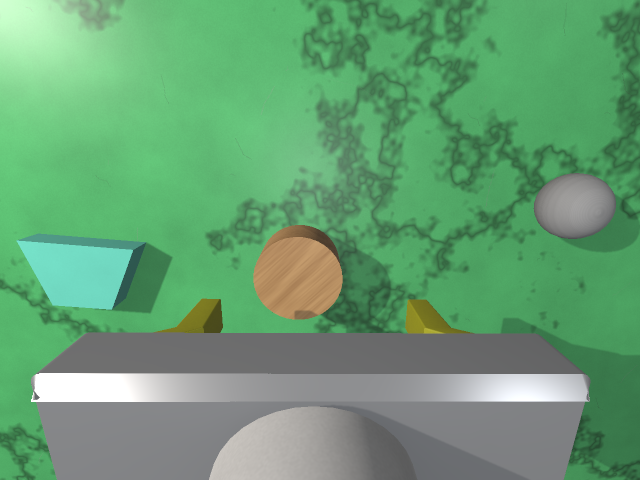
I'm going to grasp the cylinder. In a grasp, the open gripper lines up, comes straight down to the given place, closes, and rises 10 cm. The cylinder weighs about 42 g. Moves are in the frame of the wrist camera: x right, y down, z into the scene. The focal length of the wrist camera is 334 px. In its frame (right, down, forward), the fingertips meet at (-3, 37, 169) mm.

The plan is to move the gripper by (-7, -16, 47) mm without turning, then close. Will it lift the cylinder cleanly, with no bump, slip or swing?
Yes.

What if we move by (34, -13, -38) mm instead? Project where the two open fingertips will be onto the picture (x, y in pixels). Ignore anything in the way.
(280, 301) and (518, 302)

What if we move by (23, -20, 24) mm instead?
(273, 270) and (434, 271)

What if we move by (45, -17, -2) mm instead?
(311, 280) and (497, 281)

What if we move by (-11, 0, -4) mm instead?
(196, 315) and (385, 316)
